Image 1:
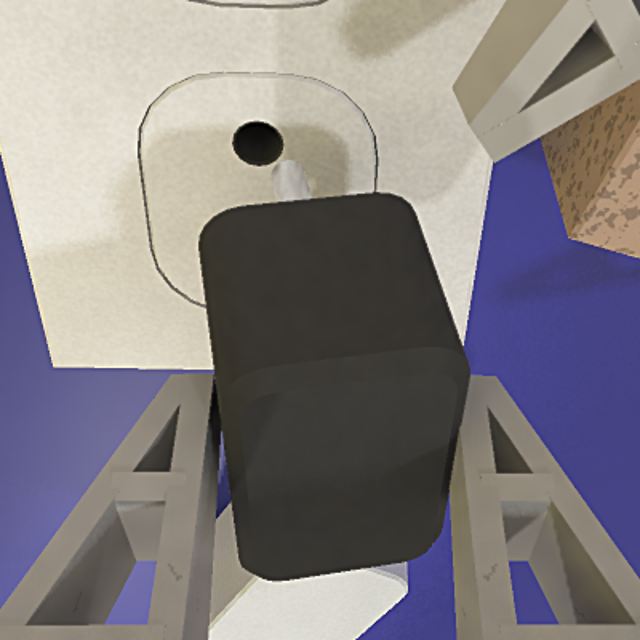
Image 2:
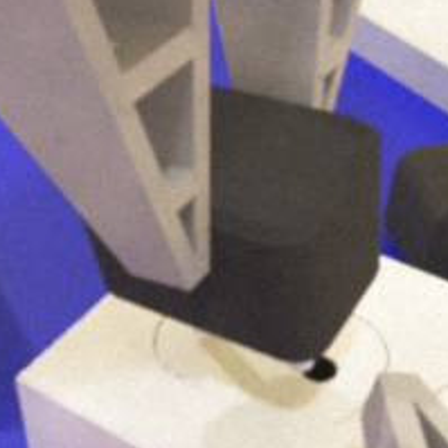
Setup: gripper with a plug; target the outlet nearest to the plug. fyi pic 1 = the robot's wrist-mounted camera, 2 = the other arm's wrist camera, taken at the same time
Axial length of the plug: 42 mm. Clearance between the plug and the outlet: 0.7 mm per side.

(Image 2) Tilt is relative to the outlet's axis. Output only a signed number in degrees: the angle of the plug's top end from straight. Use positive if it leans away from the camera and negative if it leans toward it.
-7
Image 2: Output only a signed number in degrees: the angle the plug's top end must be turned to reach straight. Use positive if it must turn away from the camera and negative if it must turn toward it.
7
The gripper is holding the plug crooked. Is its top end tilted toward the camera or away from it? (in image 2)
toward
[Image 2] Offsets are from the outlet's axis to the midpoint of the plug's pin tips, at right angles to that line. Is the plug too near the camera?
Yes
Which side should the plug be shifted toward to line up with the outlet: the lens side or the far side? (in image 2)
the far side
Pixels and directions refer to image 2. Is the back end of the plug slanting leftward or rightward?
It slants leftward.
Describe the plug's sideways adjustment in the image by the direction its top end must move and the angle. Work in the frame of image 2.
Right, 9°
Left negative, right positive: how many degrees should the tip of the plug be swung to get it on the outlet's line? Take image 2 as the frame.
-9°
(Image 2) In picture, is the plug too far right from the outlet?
No
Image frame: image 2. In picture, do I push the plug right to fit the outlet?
Yes
